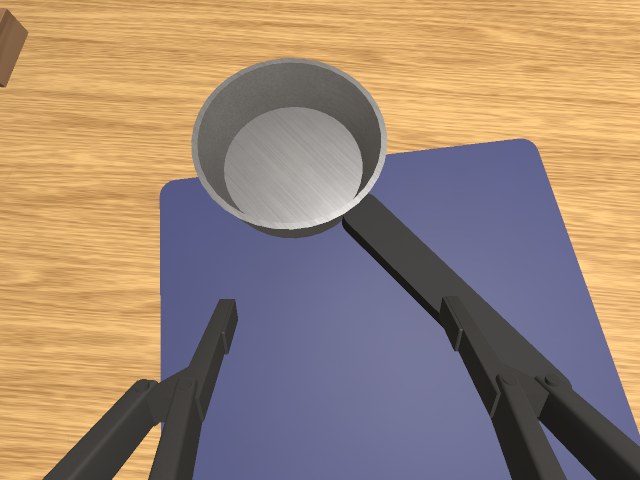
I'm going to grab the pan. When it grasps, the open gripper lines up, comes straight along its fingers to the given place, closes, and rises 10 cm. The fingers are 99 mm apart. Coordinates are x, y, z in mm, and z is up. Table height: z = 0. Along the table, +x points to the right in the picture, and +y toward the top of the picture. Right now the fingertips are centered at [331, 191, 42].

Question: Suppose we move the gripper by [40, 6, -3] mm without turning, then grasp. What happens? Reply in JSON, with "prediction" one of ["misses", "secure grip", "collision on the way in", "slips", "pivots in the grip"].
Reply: {"prediction": "misses"}
